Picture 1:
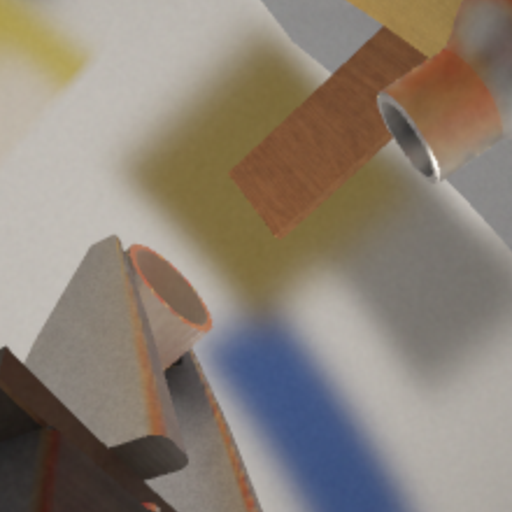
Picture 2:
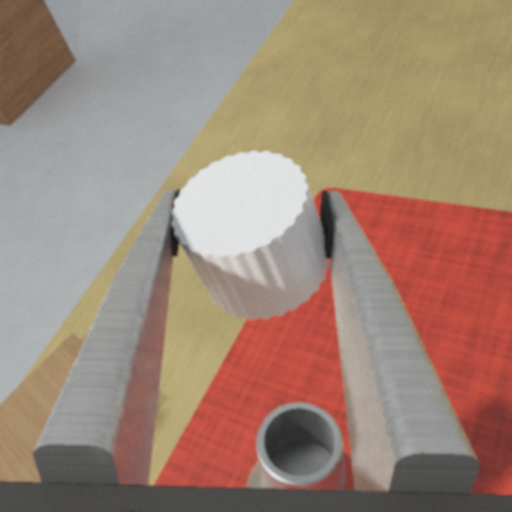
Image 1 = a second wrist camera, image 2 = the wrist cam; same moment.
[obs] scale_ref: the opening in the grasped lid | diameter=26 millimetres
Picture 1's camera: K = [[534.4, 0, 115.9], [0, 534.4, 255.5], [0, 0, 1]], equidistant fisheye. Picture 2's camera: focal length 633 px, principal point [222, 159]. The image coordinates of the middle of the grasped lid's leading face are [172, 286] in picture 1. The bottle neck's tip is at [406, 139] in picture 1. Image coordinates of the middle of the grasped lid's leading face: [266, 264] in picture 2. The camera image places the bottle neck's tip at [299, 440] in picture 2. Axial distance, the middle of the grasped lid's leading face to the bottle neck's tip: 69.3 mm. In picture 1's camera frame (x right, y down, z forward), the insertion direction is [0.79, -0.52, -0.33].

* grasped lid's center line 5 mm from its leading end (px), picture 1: [159, 298]
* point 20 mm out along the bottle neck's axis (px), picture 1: [339, 184]
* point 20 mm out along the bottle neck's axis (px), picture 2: [294, 402]
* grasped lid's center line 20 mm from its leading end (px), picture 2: [241, 207]
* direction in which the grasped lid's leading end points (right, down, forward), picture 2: [0.31, 0.72, 0.62]
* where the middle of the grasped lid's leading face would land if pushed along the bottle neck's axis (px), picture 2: [289, 423]
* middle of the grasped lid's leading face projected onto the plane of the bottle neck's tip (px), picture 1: [400, 139]
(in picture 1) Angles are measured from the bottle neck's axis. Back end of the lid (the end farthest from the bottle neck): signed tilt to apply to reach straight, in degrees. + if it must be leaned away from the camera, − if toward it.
-1.9°
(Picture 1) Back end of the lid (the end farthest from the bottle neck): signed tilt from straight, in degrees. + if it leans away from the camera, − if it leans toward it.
1.9°
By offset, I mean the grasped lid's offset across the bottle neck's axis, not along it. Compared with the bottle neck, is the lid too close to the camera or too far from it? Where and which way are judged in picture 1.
Too far
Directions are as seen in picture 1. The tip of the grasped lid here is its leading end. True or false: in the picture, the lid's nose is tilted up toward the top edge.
True
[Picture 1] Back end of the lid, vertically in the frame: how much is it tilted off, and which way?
10.8°, down
